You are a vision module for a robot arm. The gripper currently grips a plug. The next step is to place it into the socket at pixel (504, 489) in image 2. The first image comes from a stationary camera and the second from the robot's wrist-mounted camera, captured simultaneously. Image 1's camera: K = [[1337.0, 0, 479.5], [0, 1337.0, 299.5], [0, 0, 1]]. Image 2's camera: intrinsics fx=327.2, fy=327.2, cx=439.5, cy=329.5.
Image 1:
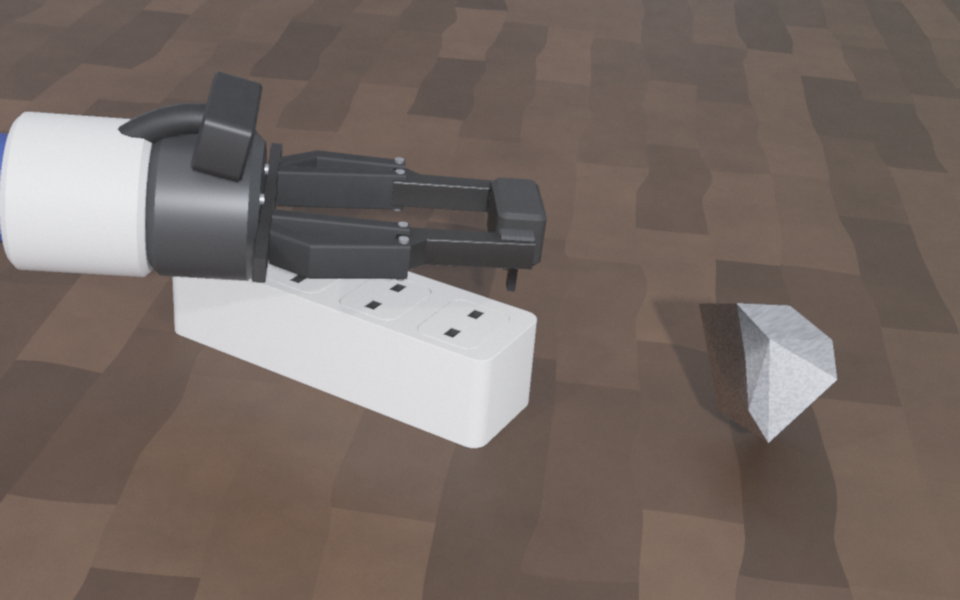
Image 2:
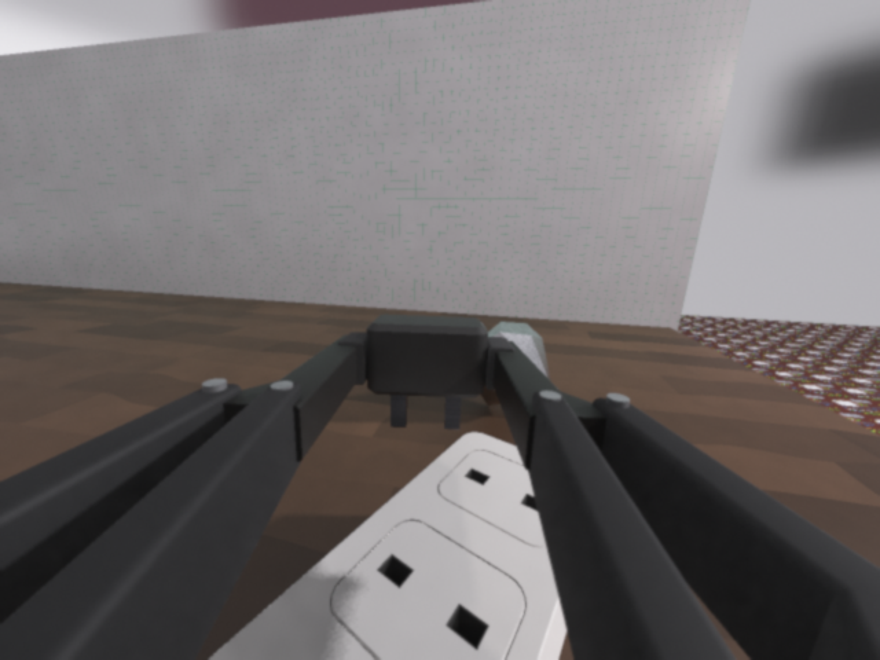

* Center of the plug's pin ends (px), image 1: [508, 277]
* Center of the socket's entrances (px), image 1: [464, 323]
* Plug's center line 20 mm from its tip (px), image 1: [513, 242]
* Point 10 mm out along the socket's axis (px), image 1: [465, 305]
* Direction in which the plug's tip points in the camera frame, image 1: [-0.11, 0.87, 0.48]
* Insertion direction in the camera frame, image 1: [-0.07, 0.88, 0.48]
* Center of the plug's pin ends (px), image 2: [425, 426]
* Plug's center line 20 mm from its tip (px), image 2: [426, 381]
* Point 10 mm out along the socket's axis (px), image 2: [506, 465]
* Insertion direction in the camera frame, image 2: [-0.03, 0.97, 0.26]
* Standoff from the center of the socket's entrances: 9.7 mm
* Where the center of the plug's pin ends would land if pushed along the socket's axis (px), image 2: [425, 447]
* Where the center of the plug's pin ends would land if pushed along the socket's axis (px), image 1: [506, 295]
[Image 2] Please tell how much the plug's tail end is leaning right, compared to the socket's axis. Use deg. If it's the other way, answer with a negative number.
0
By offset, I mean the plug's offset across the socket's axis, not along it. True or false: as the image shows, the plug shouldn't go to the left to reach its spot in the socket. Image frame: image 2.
True
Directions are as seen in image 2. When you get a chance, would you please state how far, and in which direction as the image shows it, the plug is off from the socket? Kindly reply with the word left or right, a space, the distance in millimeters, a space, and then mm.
left 31.4 mm
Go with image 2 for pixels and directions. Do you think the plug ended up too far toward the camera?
No
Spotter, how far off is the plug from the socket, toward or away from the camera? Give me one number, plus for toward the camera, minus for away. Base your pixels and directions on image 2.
-20.8 mm
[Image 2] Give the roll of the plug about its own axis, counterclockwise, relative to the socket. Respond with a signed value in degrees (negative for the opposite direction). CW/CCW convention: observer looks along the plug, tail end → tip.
34
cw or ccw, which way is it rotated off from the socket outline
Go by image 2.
ccw
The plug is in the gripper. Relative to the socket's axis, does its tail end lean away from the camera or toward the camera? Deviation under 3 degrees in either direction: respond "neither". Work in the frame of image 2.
neither
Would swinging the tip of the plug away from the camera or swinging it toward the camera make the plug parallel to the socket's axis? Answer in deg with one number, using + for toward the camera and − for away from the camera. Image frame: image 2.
-2
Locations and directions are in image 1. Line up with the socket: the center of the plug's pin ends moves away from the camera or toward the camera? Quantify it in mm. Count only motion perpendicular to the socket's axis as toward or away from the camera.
32.1 mm toward
